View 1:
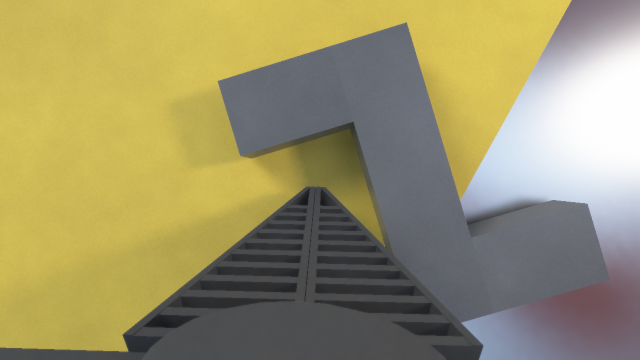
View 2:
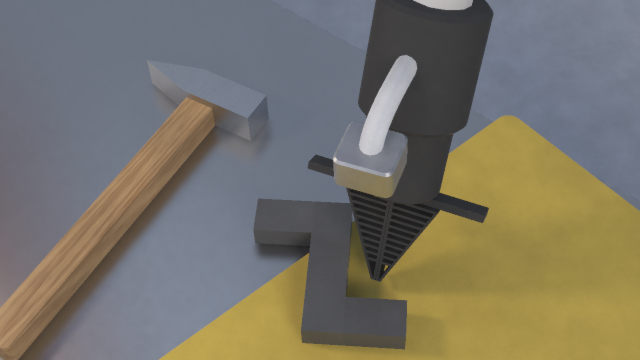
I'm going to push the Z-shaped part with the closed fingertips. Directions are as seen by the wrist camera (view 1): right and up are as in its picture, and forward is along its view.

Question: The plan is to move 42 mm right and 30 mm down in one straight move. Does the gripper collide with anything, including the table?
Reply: Yes
